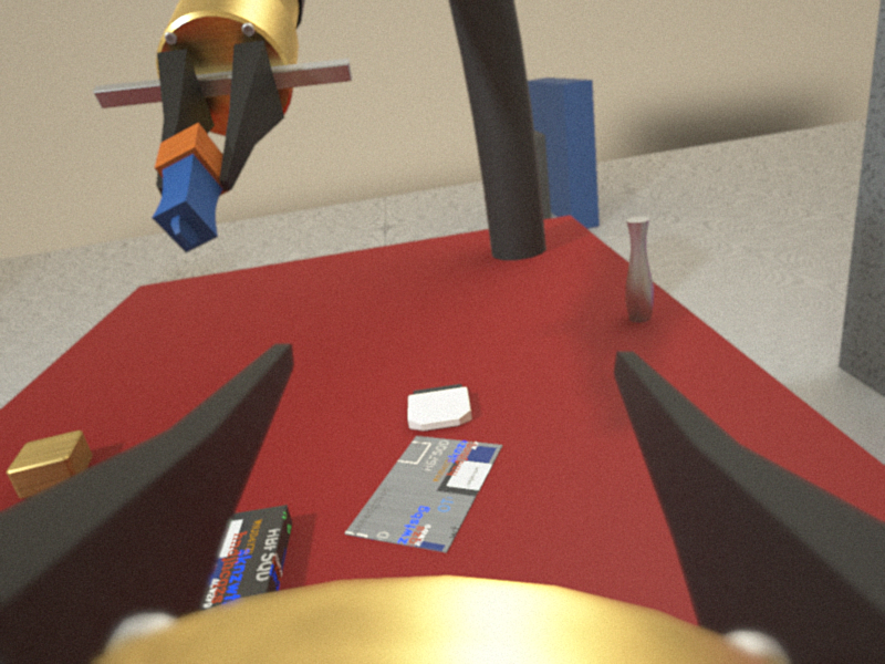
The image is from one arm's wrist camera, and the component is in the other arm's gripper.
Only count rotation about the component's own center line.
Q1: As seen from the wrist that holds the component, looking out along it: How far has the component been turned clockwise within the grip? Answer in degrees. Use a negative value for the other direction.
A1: 18.9

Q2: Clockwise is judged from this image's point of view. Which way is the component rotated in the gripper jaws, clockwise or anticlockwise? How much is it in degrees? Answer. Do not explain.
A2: anticlockwise, 18.9°

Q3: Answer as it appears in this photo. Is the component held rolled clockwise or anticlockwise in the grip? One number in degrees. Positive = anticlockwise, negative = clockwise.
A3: 18.9
